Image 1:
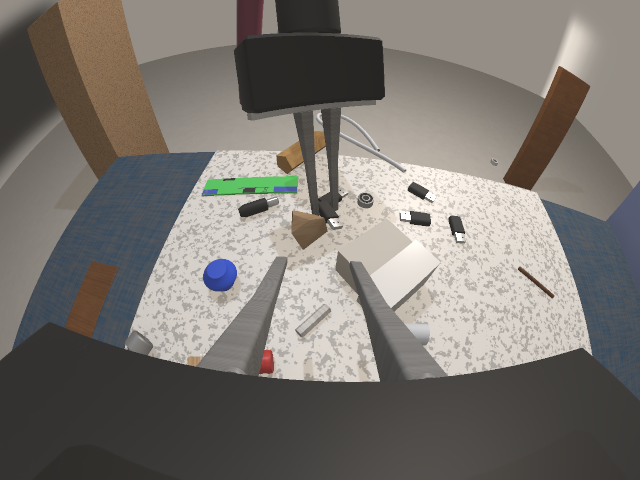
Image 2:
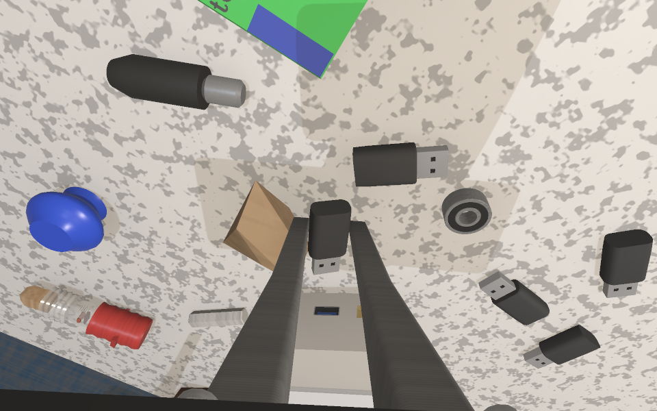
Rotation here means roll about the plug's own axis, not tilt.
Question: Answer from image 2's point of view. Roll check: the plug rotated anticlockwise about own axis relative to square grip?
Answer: yes
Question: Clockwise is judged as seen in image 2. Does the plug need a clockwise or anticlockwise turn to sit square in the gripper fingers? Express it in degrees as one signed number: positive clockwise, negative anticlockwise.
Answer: 15
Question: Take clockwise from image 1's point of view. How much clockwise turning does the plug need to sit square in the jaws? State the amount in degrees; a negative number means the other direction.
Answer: -15
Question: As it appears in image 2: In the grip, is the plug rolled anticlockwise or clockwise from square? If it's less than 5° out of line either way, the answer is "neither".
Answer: anticlockwise
